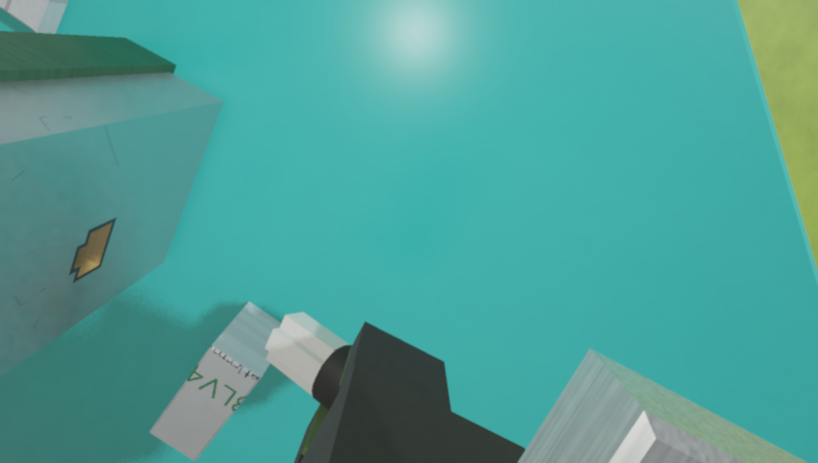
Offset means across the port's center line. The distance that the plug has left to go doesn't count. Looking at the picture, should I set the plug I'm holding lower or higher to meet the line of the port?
lower
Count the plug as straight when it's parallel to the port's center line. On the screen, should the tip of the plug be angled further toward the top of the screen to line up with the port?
No
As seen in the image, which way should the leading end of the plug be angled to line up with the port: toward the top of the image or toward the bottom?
bottom
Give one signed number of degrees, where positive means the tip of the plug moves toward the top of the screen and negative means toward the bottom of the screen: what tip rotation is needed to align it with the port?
-9
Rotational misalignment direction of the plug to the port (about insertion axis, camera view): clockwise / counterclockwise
clockwise
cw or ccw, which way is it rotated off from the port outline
cw
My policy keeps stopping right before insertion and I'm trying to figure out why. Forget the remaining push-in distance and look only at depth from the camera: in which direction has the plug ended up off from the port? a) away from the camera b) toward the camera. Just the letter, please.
a
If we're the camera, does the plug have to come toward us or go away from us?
toward us
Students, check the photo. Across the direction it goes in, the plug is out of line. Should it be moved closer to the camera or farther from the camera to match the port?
Closer
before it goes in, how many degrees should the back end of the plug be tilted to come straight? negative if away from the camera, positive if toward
-26°
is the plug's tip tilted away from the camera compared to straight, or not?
yes
